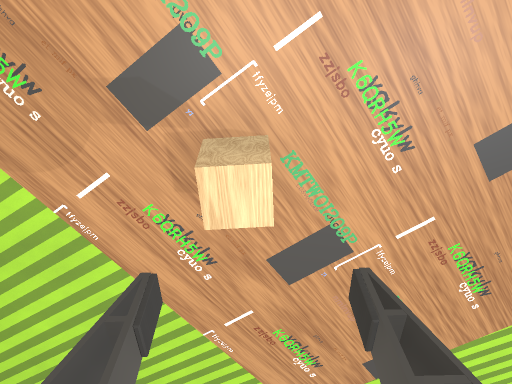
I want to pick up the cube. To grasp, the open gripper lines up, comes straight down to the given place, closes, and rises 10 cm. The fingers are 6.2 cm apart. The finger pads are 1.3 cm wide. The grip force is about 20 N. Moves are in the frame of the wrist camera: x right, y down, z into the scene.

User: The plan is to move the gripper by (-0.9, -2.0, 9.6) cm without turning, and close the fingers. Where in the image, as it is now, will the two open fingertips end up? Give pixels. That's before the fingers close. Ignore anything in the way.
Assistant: (189, 210) and (292, 207)

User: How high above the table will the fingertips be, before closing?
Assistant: 3.6 cm

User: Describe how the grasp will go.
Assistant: It's held firmly, and lifts cleanly.

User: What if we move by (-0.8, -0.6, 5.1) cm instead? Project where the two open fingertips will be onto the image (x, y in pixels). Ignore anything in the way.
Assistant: (173, 245) and (304, 242)

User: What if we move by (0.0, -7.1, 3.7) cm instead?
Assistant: (183, 100) and (327, 97)

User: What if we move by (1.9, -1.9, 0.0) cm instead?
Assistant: (217, 230) and (407, 226)

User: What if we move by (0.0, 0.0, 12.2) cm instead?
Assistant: (209, 238) and (301, 236)

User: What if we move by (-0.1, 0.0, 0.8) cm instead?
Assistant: (164, 281) and (341, 277)

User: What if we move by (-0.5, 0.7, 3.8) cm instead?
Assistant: (173, 279) and (315, 276)

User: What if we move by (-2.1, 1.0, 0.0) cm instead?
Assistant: (95, 317) and (285, 313)

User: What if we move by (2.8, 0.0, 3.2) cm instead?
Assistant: (249, 266) and (397, 263)
